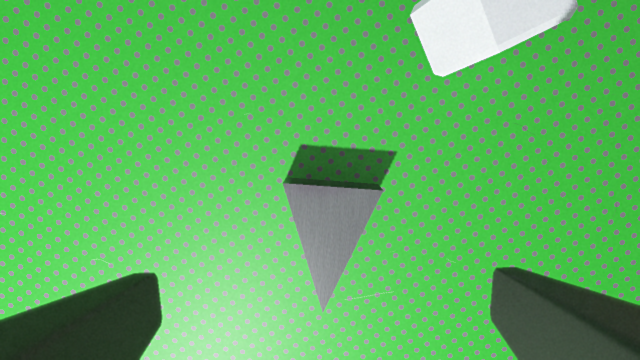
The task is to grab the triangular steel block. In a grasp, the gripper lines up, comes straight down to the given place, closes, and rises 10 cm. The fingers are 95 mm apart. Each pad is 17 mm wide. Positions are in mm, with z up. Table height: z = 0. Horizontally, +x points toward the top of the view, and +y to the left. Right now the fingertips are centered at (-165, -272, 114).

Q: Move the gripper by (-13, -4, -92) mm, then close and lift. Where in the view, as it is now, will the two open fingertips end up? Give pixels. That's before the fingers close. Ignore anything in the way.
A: (246, 233) and (416, 230)

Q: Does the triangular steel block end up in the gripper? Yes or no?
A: No
